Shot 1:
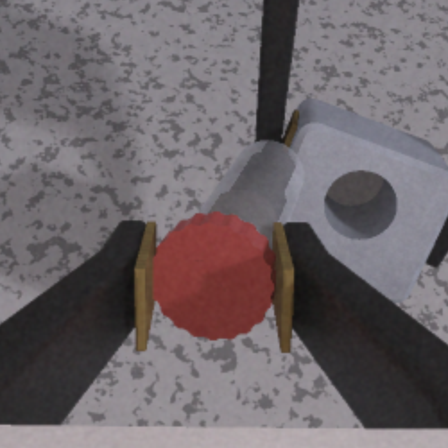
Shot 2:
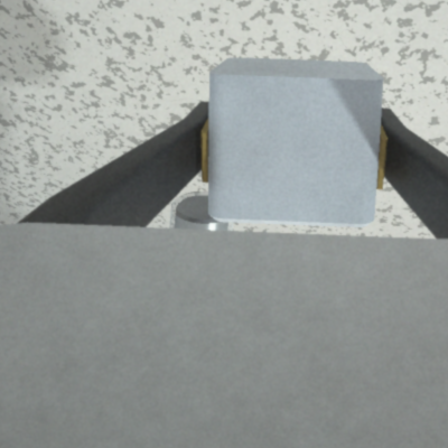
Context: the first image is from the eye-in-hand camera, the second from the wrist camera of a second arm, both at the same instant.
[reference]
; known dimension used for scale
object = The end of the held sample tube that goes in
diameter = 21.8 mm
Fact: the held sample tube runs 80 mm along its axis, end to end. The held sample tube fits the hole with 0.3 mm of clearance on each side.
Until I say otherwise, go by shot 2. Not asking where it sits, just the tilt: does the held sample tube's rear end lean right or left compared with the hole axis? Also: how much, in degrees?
left, 6 degrees
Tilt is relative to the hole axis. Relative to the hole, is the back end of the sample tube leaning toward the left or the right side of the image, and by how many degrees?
Toward the left side, 6 degrees
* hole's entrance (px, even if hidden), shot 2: [291, 202]
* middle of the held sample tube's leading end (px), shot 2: [203, 204]
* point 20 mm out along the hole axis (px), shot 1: [366, 226]
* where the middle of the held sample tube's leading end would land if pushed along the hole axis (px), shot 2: [203, 198]
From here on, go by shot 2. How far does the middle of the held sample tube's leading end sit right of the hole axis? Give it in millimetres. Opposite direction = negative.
-30
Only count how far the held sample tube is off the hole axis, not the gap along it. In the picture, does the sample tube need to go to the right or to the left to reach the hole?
It needs to go to the right.
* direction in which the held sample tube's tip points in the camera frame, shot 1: [0.22, -0.30, 0.93]
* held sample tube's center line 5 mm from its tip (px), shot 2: [202, 217]
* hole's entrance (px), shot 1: [360, 205]
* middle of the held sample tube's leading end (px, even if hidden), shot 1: [268, 173]
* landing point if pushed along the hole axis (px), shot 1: [269, 172]
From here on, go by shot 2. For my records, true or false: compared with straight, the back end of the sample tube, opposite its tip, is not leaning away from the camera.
False
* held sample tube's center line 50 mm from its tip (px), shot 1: [237, 232]
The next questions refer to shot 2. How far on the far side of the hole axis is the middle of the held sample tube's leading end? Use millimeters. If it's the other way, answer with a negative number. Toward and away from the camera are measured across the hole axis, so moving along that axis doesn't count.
3
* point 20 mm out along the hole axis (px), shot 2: [289, 256]
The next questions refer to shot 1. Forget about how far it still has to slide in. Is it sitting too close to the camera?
Yes
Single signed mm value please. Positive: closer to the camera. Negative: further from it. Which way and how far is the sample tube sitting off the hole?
14
